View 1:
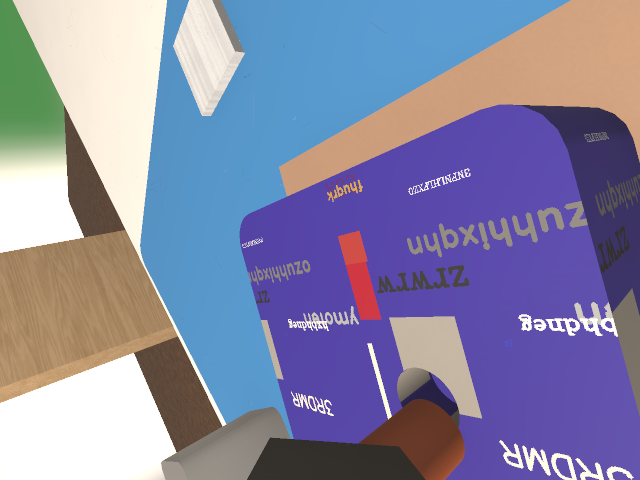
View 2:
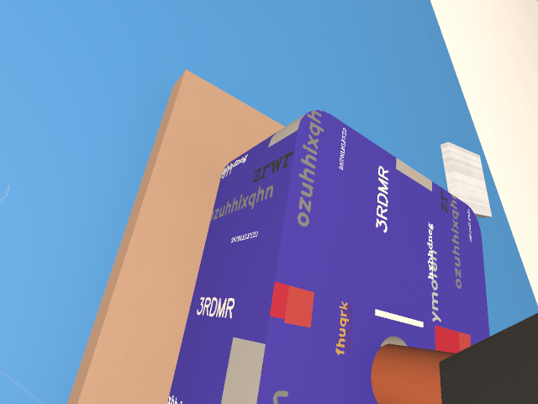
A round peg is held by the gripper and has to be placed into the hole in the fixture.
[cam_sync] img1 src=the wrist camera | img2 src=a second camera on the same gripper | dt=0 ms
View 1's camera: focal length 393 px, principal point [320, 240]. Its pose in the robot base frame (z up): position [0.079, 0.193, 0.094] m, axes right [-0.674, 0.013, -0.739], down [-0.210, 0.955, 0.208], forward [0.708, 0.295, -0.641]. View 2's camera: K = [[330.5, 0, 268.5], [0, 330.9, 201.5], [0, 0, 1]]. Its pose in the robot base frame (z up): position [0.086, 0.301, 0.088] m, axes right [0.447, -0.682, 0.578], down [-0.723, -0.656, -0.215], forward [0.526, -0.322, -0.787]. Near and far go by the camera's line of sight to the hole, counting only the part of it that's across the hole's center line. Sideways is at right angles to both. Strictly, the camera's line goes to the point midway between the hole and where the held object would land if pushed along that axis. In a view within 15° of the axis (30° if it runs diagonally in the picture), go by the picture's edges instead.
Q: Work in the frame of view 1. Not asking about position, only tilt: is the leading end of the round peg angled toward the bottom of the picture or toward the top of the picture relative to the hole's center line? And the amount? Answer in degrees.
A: 0.0 deg
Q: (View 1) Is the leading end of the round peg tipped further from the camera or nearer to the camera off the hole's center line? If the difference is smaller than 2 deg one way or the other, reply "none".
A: none
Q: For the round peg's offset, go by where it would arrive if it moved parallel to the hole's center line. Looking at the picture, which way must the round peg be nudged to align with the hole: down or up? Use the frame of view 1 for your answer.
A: Up
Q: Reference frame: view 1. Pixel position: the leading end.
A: [432, 432]
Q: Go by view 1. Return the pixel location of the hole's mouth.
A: [426, 402]
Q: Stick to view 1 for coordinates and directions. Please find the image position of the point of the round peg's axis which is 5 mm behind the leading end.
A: [415, 448]
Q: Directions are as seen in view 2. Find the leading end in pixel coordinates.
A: [390, 376]
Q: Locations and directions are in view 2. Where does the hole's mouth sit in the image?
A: [395, 369]
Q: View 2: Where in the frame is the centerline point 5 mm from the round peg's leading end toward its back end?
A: [415, 382]
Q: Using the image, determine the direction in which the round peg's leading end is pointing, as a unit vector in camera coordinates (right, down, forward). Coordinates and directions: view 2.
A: [-0.58, 0.22, 0.79]
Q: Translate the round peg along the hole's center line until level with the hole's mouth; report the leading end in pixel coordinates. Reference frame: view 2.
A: [382, 374]
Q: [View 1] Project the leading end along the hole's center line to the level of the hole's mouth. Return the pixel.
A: [438, 426]
